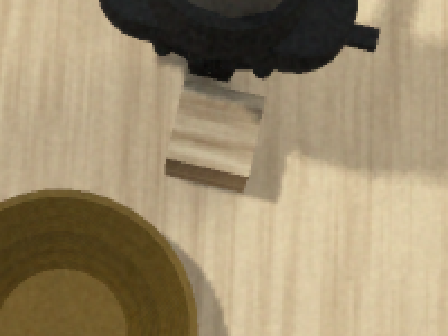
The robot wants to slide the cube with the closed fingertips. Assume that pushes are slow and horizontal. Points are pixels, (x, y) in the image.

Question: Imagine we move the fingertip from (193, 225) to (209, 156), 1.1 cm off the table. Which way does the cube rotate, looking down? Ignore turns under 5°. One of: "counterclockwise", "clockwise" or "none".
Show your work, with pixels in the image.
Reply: In the image, it goes mostly up.
The center of mass is at (214, 136). Projected to the push's height, it's at (213, 140).
The push's line passes through the center of mass.
Pushing up, through the center of mass, slides it with almost no turn.
Answer: none
